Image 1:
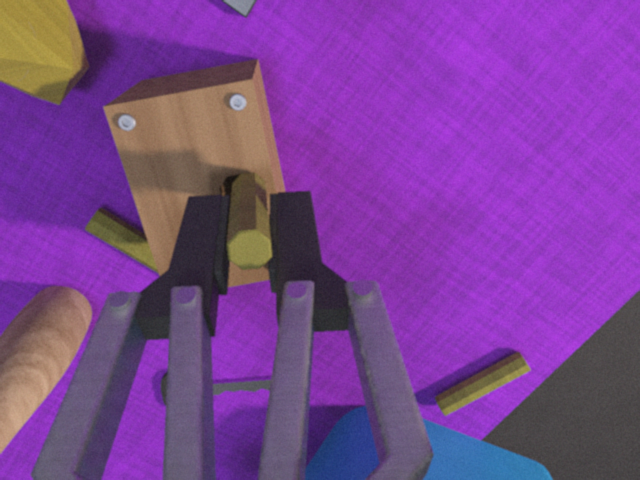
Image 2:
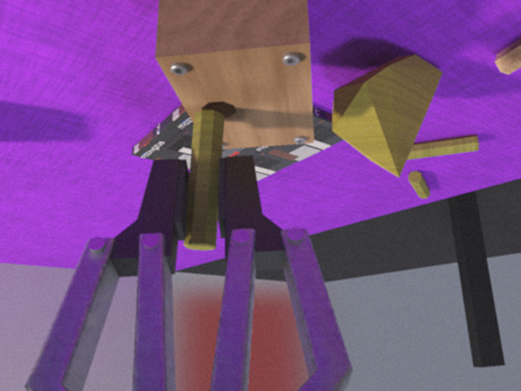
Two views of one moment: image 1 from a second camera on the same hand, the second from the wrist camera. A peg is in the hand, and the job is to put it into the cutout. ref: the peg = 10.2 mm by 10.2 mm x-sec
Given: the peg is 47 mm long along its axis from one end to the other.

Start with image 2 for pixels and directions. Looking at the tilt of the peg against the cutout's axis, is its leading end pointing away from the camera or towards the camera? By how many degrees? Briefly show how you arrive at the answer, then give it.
Leading end at [209, 115]
30 mm back along its center line: [203, 196]
If it were straight, that would be at [207, 196]
The difference has a component of 0.7 px away from the camera
At about 0.92 px/mm, that's 0.7 / 0.92 = 0.8 mm
Its rear end leans asin(0.8 / 30) = 2° that way, so its leading end points towards the camera
=> towards, 2°
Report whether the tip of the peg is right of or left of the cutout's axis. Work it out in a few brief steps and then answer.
Leading end at [209, 115], cutout at [219, 110]
Gap along the axis ≈ 1.4 mm
Pushed straight in, it lands at [209, 112]
Its miss has a component of 9.5 px left
Scale that way ≈ 2.84 px/mm
Offset = 9.5 / 2.84 = 3.3 mm
=> left
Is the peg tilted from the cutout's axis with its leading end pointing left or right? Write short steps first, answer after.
Leading end at [209, 115]
30 mm back along its center line: [203, 196]
If it were straight, that would be at [207, 196]
The difference has a component of 4.2 px left
At about 3.0 px/mm, that's 4.2 / 3.0 = 1.4 mm
Its rear end leans asin(1.4 / 30) = 3° that way, so its leading end points right
=> right
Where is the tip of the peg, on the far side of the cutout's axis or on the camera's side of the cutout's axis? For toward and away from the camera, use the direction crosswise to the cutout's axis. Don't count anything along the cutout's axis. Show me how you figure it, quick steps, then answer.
Image 2: leading end at [209, 115], cutout at [219, 110]
Image 1: leading end at [249, 188], cutout at [239, 192]
Let g be the gap along the axis, d the offset away from image 2's camera, and s the offset to the right in image 2
s ≈ -3.4 mm
In image 2 it looks 2.2 mm out along the axis: 0.88 g + 0.48 d + 0.01 s = 2.2
In image 1 it looks -2.0 mm out along the axis: 0.35 g - 0.92 d + 0.16 s = -2.0
Solving: g = 1.4 mm, d = 2.1 mm
=> far side
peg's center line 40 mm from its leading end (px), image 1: [249, 238]
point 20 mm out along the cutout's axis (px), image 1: [234, 216]
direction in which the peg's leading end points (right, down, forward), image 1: [-0.12, -0.40, 0.91]
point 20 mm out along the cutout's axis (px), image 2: [218, 162]
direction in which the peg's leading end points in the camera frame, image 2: [0.03, -0.96, 0.29]
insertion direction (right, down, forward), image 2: [-0.01, -0.95, 0.31]
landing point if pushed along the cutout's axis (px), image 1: [249, 186]
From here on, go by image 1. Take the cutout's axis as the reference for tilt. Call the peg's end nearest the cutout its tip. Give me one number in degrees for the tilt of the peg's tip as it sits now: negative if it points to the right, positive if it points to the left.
+2°
